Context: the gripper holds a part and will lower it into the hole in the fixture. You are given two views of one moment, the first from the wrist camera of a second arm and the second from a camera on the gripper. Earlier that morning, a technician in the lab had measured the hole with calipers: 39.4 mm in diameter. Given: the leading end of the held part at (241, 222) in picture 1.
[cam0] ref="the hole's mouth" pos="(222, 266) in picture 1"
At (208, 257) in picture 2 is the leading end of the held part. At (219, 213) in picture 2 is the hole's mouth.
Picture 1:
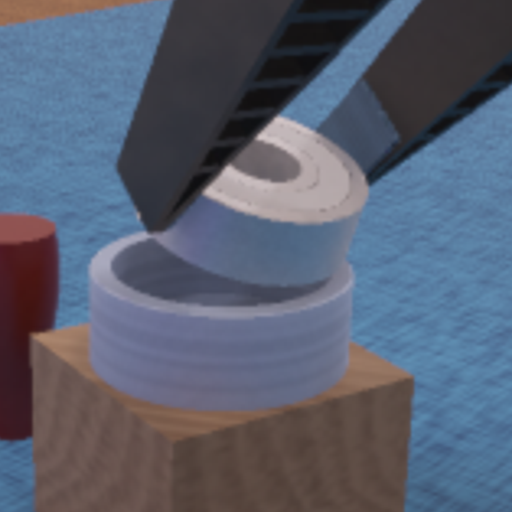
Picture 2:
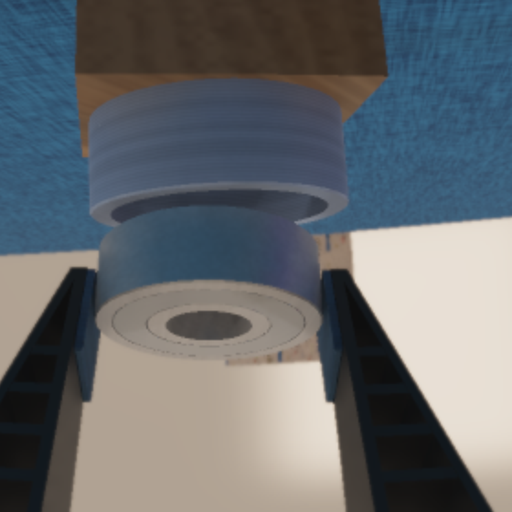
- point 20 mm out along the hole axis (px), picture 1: (225, 157)
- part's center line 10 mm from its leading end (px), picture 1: (256, 173)
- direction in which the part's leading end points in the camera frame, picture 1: [-0.28, 0.82, 0.49]
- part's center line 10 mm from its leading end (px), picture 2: (208, 310)
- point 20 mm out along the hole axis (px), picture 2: (224, 323)
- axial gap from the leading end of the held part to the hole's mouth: 8.4 mm
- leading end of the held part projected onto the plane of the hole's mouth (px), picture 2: (206, 211)
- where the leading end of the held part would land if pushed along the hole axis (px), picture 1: (239, 266)
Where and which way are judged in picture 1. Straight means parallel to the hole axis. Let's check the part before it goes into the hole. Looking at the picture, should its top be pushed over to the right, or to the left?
Left
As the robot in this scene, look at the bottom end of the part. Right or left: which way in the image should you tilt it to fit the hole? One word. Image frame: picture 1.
right
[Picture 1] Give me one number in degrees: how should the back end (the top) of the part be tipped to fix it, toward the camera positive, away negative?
-12°
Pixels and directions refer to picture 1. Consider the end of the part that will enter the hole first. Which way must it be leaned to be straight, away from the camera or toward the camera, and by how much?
Toward the camera, 12°
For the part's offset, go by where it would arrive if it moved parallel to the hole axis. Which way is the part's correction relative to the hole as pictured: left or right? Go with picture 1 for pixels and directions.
Left
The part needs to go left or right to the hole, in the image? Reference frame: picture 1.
Left
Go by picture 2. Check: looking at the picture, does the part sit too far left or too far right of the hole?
Too far left
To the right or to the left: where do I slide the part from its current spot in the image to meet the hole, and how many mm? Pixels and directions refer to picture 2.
To the right, 2.2 mm
